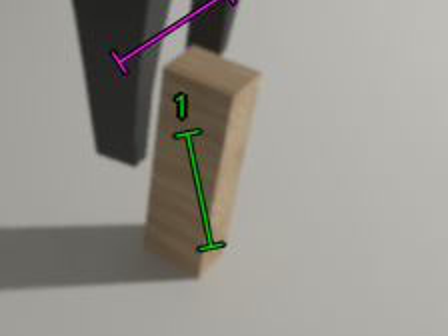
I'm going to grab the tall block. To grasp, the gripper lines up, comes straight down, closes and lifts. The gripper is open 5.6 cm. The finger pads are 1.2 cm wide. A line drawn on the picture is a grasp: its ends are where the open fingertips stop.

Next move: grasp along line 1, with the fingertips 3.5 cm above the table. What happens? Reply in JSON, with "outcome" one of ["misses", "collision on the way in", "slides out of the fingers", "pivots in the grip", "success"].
{"outcome": "success"}
